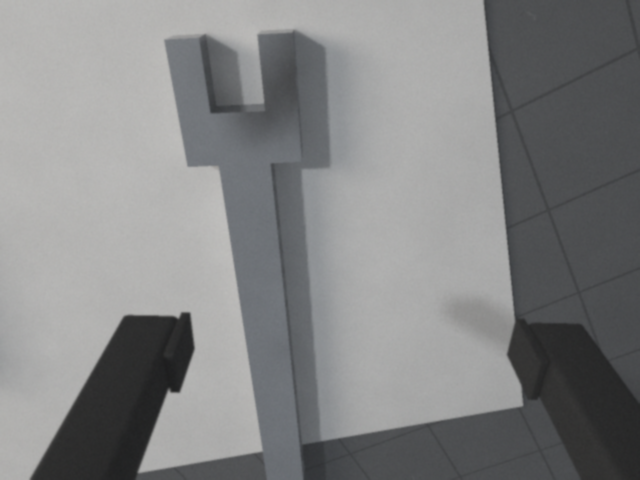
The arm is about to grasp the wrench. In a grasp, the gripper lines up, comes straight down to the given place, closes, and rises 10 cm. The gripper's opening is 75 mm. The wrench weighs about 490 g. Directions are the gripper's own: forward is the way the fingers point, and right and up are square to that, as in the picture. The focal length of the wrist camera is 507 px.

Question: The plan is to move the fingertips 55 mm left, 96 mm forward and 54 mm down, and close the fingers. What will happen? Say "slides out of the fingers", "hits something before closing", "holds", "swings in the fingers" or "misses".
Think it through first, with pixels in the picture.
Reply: Open fingertips: (132, 288) and (297, 291)
Their height above the table: 2 mm
Way in: clear.
The fingers overlap it by 9 mm from their tips.
Width at the pads: 19 mm
Once gripped, the pads press on it head-on.
Weight: about 490 g
Center of mass: (263, 292), 2 mm horizontally from the middle of where it's gripped
The pads can hold that.
Answer: holds
